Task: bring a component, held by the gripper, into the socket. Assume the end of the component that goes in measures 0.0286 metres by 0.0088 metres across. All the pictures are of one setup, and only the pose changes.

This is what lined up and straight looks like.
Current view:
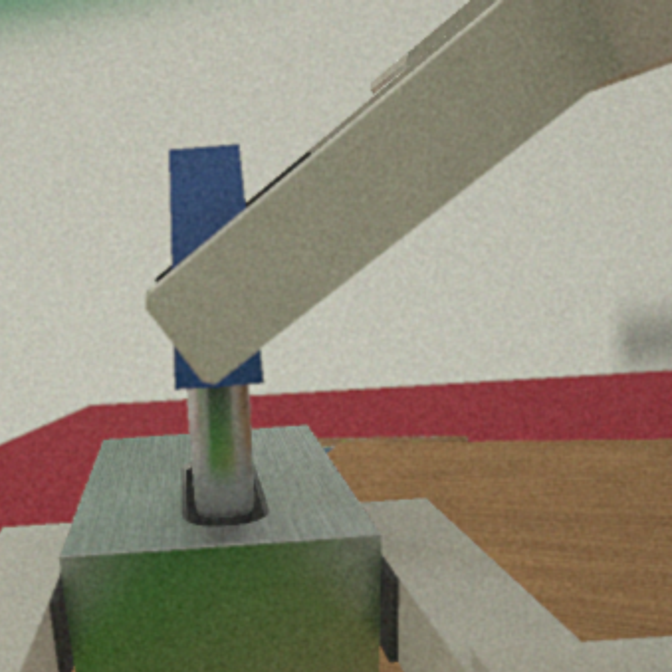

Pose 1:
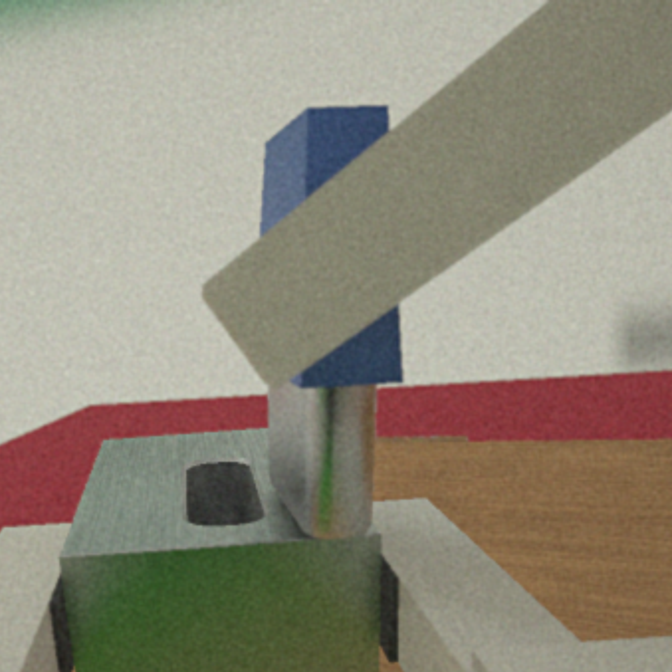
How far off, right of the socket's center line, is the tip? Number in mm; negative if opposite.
14.1

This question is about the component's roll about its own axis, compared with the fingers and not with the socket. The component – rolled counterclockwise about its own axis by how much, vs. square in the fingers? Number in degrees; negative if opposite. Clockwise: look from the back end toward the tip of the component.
20
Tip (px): [314, 503]
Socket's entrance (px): [221, 487]

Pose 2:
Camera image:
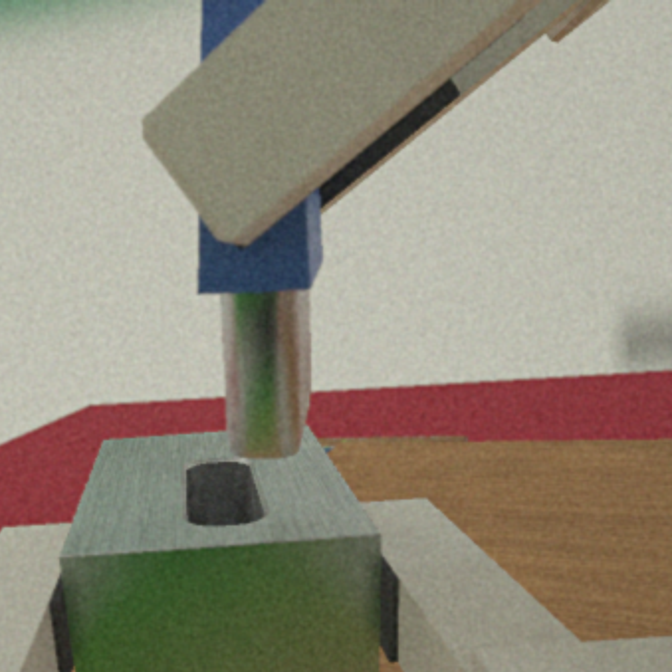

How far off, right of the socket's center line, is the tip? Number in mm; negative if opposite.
8.2

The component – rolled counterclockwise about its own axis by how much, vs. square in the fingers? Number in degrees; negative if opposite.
-2
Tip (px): [273, 424]
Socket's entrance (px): [221, 487]

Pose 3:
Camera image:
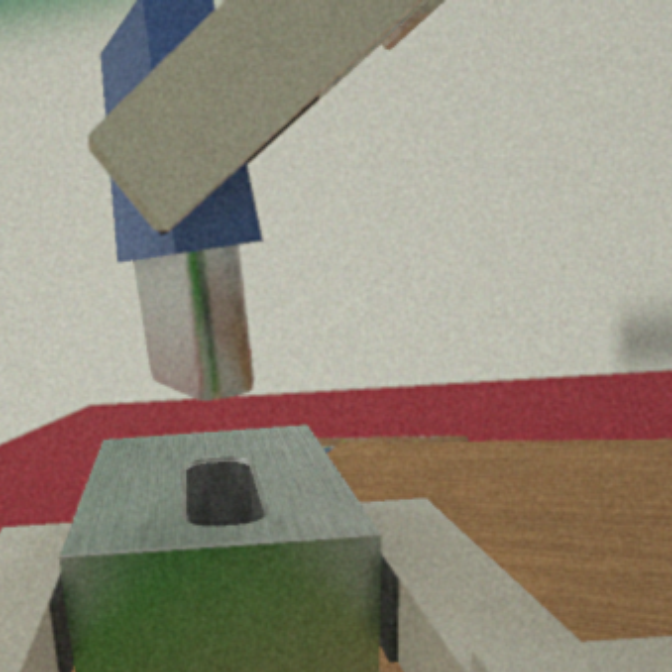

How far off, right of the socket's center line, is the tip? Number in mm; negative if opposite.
-2.5

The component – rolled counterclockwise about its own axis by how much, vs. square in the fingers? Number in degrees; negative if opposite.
19
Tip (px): [198, 384]
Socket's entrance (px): [221, 487]

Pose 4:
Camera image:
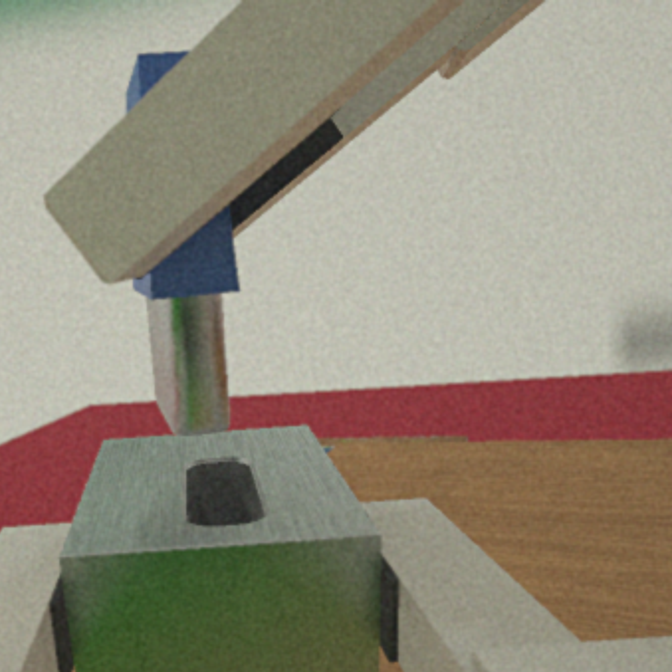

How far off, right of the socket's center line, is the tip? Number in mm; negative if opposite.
-4.3

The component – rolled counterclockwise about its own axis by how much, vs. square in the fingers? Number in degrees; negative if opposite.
21
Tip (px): [190, 414]
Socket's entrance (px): [221, 487]

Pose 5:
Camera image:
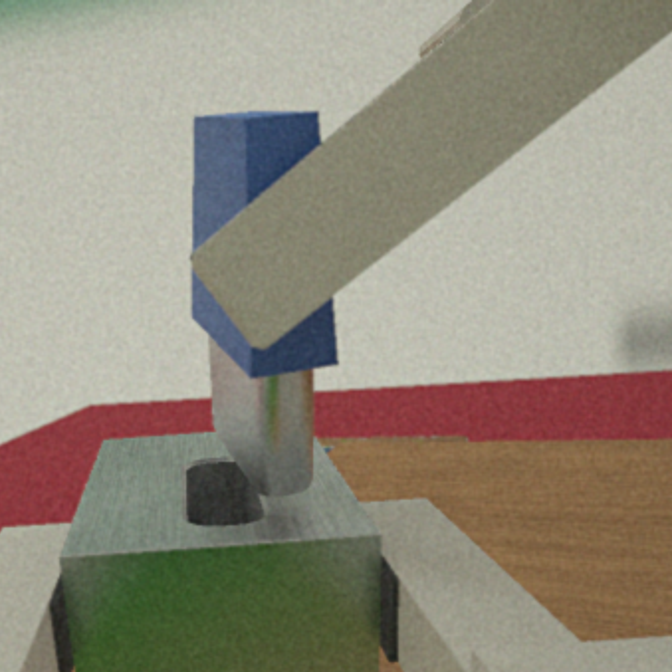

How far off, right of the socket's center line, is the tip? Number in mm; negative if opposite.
6.4

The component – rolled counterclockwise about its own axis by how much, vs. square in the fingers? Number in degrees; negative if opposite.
15
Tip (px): [259, 455]
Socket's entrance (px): [221, 487]

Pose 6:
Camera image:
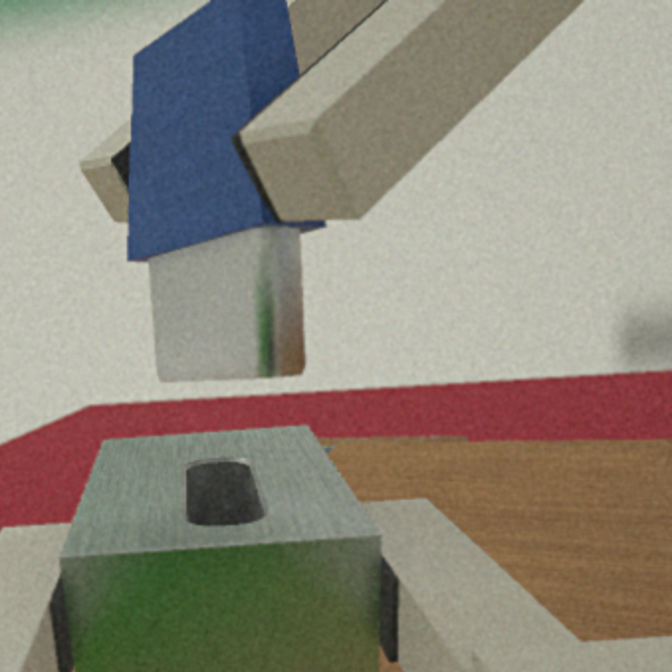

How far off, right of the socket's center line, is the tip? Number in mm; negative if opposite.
1.8

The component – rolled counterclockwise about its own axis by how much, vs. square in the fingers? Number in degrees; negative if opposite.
6
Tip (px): [226, 379]
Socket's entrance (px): [221, 487]

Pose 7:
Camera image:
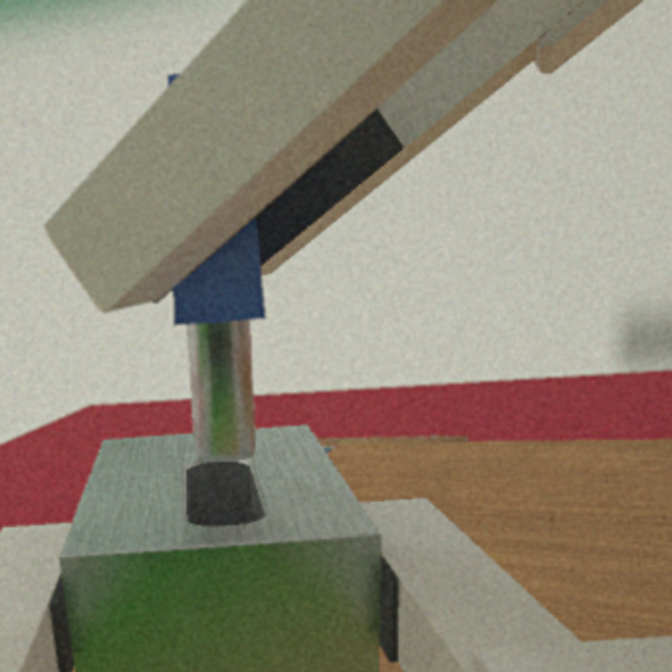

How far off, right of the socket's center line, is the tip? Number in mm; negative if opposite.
0.6

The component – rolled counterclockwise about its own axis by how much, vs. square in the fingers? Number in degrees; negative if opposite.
26
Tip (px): [221, 436]
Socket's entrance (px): [221, 487]
